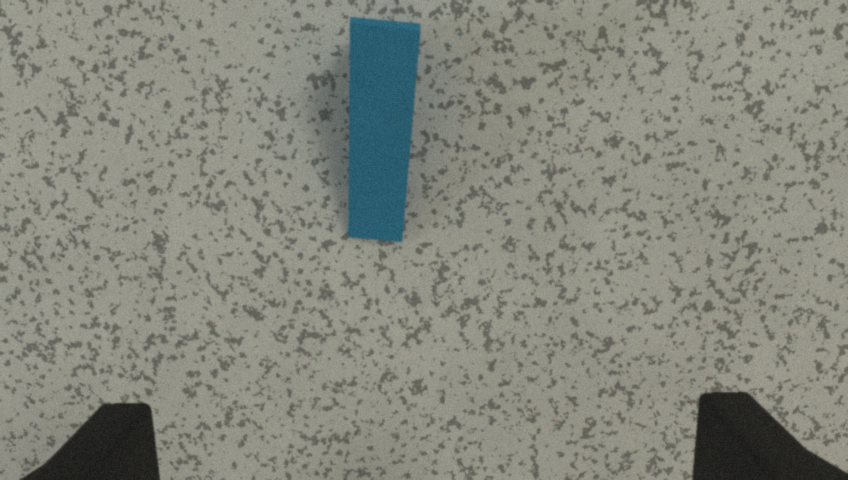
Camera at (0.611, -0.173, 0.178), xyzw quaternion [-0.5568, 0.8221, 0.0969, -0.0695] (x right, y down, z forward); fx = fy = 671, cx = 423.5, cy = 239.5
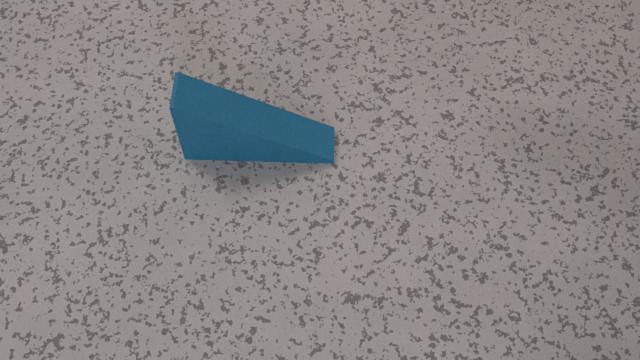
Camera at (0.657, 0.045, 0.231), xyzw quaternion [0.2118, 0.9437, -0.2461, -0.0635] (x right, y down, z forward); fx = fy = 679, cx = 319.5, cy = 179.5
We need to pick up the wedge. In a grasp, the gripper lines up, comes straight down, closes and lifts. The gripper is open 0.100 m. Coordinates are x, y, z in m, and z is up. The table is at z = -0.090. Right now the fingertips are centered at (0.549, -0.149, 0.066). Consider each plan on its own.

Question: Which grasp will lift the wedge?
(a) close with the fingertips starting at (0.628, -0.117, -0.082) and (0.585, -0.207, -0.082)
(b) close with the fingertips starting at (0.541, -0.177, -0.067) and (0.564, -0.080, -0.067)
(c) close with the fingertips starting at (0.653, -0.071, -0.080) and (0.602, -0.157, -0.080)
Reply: (a)

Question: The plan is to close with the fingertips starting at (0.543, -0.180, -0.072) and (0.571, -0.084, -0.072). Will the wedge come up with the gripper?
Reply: No

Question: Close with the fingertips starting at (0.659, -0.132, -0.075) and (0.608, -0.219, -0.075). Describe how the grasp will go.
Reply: It's held firmly, and lifts cleanly.

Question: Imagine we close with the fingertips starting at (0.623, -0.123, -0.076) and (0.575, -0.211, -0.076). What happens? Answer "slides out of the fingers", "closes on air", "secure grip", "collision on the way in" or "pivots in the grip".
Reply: secure grip

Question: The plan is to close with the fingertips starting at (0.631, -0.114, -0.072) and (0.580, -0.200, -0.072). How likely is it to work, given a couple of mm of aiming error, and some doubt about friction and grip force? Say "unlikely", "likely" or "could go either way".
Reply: likely

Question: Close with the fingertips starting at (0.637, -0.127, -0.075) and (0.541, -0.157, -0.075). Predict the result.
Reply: It slips out of the fingers as they lift.

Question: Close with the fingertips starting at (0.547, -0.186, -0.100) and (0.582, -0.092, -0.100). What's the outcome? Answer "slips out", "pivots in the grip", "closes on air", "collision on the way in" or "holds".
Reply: collision on the way in

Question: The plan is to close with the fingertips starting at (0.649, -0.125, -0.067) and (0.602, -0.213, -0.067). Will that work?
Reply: Yes

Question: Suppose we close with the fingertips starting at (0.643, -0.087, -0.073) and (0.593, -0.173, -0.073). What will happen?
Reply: It's held firmly, and lifts cleanly.
